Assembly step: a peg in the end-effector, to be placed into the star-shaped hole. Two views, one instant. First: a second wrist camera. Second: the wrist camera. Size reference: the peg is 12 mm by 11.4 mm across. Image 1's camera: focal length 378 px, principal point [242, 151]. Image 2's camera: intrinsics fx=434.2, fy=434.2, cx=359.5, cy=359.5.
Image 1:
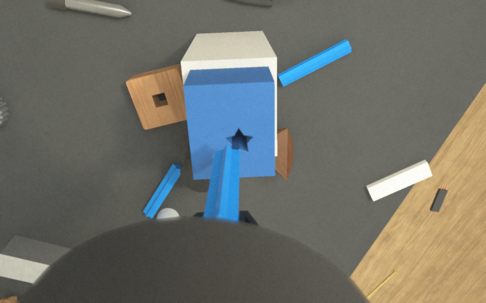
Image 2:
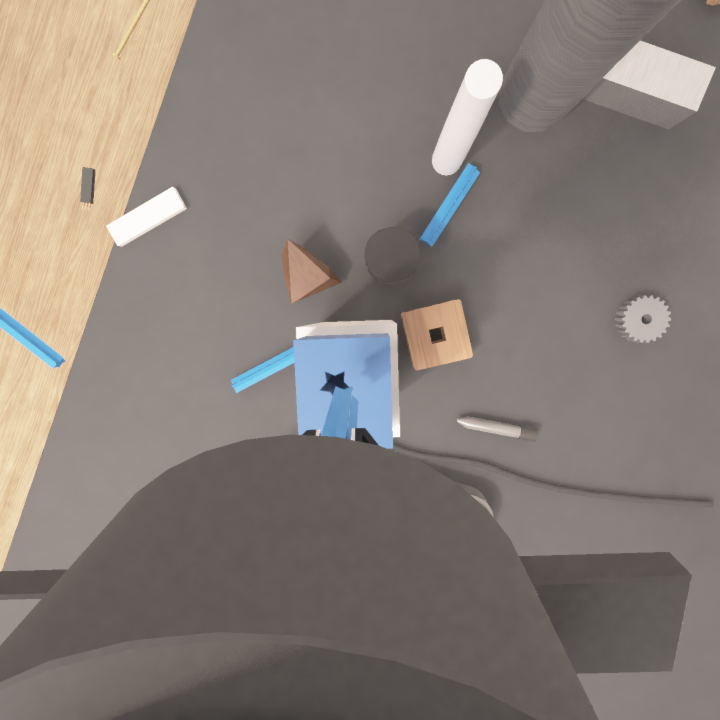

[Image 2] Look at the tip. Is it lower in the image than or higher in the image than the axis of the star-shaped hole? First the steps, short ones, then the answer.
Tip at [344, 397], star-shaped hole at [335, 384]
Gap along the axis ≈ 20.5 mm
Pushed straight in, it lands at [347, 389]
Its miss has a component of 4.4 px toward the bottom of the picture
Scale that way ≈ 2.03 px/mm
Offset = 4.4 / 2.03 = 2.2 mm
Final answer: lower
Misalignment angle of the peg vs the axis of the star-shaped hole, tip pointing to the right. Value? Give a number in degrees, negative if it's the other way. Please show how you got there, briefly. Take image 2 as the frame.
Tip at [344, 397]
30 mm back along its center line: [340, 417]
If it were straight, that would be at [338, 413]
The difference has a component of 2.4 px to the right
At about 2.69 px/mm, that's 2.4 / 2.69 = 0.9 mm
Its tail end leans asin(0.9 / 30) = 2° that way, so its tip points to the left
Final answer: -2
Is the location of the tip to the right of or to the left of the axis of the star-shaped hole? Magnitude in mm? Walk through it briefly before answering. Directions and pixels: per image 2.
Tip at [344, 397], star-shaped hole at [335, 384]
Gap along the axis ≈ 20.5 mm
Pushed straight in, it lands at [347, 389]
Its miss has a component of 12.2 px to the right
Scale that way ≈ 2.05 px/mm
Offset = 12.2 / 2.05 = 6.0 mm
Final answer: right, 6.0 mm
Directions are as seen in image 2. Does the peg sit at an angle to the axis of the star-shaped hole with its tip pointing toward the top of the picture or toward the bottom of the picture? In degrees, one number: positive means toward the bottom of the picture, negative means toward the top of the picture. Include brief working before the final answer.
Tip at [344, 397]
30 mm back along its center line: [340, 417]
If it were straight, that would be at [338, 413]
The difference has a component of 4.2 px toward the bottom of the picture
At about 2.64 px/mm, that's 4.2 / 2.64 = 1.6 mm
Its tail end leans asin(1.6 / 30) = 3° that way, so its tip points toward the top of the picture
Final answer: -3
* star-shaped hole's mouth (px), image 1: [239, 141]
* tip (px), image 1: [227, 154]
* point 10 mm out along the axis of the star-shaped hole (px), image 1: [239, 149]
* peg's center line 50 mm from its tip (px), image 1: [222, 206]
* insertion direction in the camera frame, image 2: [0.04, -0.11, 0.99]
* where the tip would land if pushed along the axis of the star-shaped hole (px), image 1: [228, 138]
